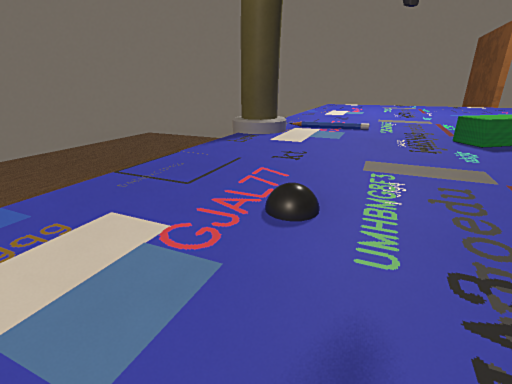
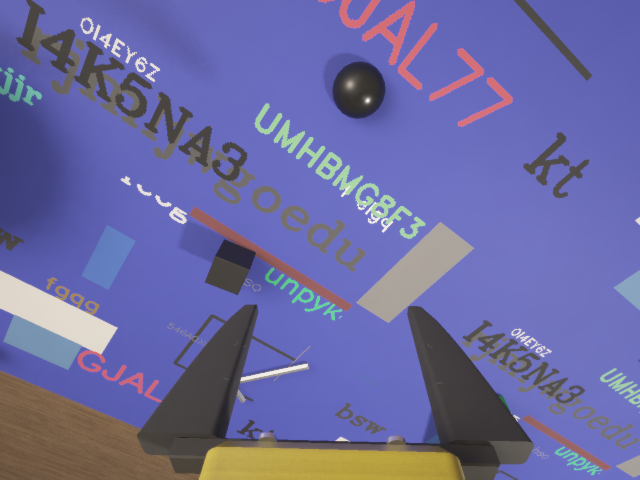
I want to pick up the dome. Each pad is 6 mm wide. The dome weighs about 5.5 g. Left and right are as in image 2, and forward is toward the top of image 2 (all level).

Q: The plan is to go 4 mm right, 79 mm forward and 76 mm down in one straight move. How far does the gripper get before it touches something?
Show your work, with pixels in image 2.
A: Path of the gripper's tip: [332, 309] to [342, 97]
Height above the table: 114 mm to 38 mm
Nothing is in the way.
Answer: All the way
